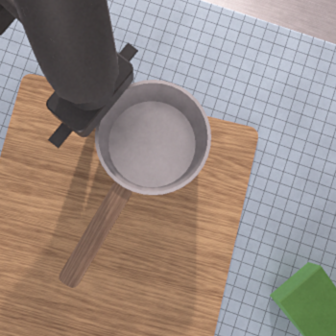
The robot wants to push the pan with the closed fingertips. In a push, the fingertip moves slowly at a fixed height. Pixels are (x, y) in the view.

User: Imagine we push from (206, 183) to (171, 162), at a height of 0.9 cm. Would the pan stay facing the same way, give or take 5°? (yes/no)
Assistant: yes
